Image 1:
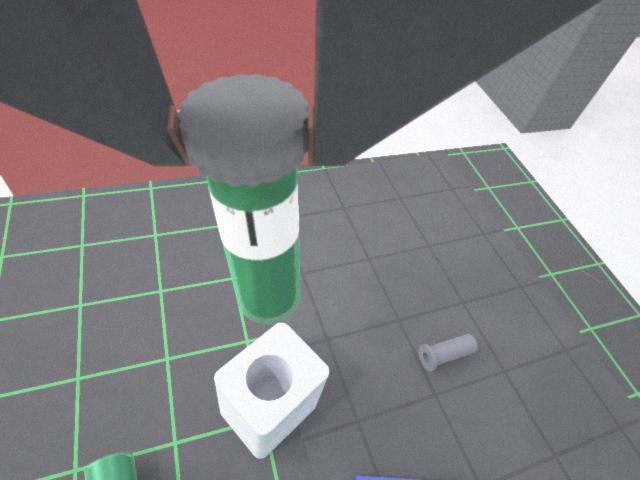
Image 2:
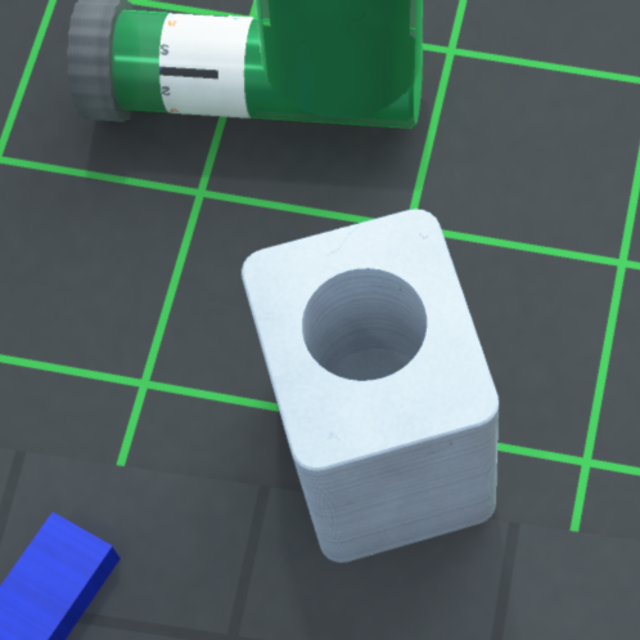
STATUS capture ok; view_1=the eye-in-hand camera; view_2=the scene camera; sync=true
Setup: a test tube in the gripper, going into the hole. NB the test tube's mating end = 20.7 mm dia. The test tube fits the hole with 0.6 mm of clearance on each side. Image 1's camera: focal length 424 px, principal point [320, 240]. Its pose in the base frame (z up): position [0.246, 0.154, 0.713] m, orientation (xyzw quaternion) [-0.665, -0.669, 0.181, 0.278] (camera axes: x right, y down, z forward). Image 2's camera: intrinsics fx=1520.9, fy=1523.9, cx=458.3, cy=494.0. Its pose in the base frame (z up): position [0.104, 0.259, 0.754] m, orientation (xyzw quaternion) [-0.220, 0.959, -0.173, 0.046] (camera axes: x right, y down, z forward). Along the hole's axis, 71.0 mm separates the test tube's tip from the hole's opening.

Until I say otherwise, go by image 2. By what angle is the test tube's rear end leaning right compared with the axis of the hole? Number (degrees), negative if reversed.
+4

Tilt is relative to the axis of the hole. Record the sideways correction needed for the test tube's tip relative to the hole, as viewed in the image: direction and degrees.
Right, 4°

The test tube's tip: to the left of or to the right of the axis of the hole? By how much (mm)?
Right, 2.3 mm

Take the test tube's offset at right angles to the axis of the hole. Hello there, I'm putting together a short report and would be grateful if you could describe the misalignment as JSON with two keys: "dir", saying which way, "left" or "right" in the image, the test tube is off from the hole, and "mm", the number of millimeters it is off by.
{"dir": "right", "mm": 2.3}

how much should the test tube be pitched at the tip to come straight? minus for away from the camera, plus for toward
-5°

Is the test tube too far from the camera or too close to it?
Too far from the camera, by 1.8 mm.

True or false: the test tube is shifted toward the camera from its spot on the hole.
False

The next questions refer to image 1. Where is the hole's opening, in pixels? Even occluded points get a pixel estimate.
[269, 376]

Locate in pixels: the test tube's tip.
[269, 297]

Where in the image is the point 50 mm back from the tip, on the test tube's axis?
[254, 189]

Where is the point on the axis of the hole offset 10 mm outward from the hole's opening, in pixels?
[270, 368]

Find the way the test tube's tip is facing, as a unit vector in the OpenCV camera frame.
[-0.02, 0.62, 0.78]

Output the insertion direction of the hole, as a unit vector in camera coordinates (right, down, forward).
[-0.13, 0.61, 0.78]

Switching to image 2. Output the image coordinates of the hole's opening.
[364, 323]

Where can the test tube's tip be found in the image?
[341, 59]

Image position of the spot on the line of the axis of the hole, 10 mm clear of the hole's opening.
[360, 296]

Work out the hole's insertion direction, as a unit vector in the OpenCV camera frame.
[0.01, 0.35, 0.94]

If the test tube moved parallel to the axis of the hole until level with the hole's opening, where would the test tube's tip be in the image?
[376, 312]

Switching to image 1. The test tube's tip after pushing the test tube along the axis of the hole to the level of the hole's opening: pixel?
[263, 374]
